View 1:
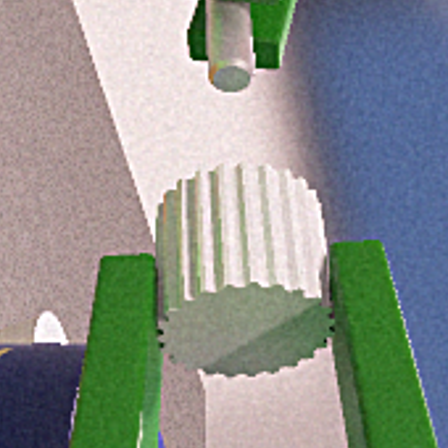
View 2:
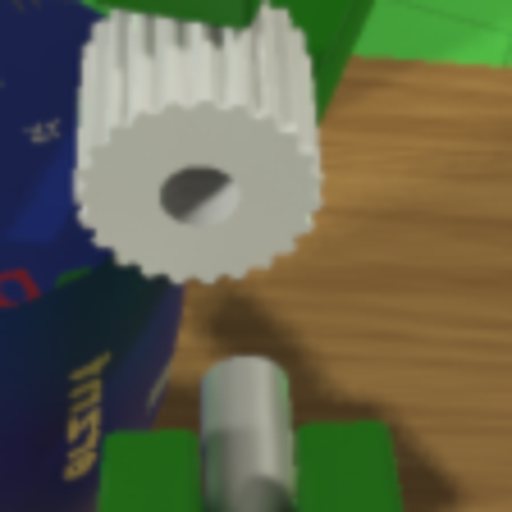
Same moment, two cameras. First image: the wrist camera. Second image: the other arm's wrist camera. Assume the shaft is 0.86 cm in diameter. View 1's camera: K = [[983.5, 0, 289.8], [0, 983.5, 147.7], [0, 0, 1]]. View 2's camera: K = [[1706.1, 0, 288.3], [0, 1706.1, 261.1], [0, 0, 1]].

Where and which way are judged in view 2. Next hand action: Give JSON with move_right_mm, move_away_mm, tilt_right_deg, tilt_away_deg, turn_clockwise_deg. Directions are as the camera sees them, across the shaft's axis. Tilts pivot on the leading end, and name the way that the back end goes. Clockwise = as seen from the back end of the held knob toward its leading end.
{"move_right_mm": 4.1, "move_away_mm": -0.2, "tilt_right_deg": 0, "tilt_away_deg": 1, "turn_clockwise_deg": 0}
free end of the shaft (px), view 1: (231,79)
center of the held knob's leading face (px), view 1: (238,215)
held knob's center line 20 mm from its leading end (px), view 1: (245,318)
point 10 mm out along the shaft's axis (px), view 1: (233,119)
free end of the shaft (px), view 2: (244,379)
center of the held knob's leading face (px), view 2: (199,196)
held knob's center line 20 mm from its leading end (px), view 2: (196,85)
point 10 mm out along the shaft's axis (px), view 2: (241,309)
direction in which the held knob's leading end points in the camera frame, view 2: [0.05, 0.70, -0.72]
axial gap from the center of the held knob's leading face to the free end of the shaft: 28.3 mm
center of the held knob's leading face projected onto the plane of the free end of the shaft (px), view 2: (203,382)
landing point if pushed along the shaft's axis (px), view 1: (232,95)
